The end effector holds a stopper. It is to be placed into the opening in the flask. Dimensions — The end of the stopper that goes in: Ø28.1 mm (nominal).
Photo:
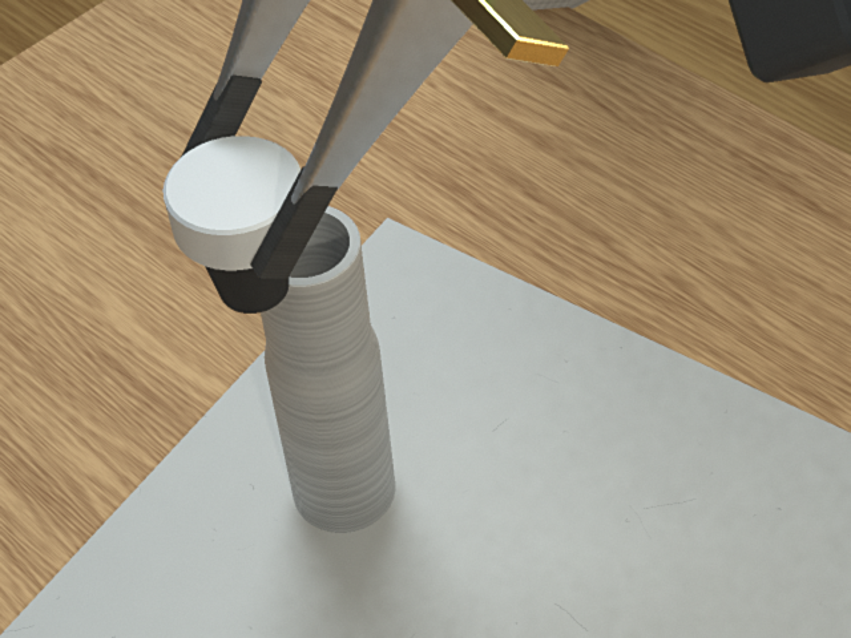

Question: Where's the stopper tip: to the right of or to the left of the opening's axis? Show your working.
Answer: Tip at [254, 286], opening at [304, 243]
Gap along the axis ≈ 2.4 mm
Pushed straight in, it lands at [255, 292]
Its miss has a component of 56.9 px left
Scale that way ≈ 3.24 px/mm
Offset = 56.9 / 3.24 = 17.6 mm
=> Left
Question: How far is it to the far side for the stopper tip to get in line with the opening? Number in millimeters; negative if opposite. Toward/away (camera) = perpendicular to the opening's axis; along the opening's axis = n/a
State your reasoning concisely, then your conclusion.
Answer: Tip at [254, 286], opening at [304, 243]
Gap along the axis ≈ 2.4 mm
Pushed straight in, it lands at [255, 292]
Its miss has a component of 39.1 px to the near side
Scale that way ≈ 2.38 px/mm
Offset = 39.1 / 2.38 = 16.4 mm
=> +16.4
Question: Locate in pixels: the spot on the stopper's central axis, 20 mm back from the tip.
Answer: [244, 242]
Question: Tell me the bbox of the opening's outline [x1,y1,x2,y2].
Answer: [258, 210, 349, 278]
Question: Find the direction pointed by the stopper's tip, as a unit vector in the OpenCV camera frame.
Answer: [0.05, 0.64, 0.77]
